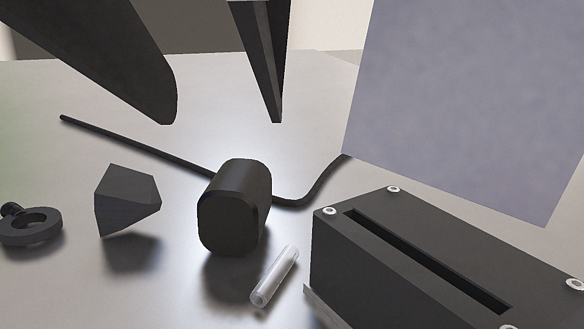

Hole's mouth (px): (412, 251)
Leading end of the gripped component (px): (435, 184)
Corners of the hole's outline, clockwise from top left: (341, 211), (352, 208), (510, 306), (499, 314)
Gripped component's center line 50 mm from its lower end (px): (486, 38)
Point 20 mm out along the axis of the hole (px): (421, 202)
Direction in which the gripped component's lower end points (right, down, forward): [-0.14, 0.87, 0.48]
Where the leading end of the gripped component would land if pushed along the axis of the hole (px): (424, 246)
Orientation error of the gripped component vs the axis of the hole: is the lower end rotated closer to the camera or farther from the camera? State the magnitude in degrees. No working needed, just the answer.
Farther, 3°
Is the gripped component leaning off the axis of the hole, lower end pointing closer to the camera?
No
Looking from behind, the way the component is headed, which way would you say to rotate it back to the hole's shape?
Clockwise.
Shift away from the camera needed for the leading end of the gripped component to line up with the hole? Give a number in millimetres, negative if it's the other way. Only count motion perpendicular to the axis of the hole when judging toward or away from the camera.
-5.1
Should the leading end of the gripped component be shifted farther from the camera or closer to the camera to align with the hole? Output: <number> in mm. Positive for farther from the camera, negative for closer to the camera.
-5.1
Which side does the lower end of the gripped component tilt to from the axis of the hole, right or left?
Left
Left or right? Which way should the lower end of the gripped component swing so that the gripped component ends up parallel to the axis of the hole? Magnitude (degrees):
Right, 8°
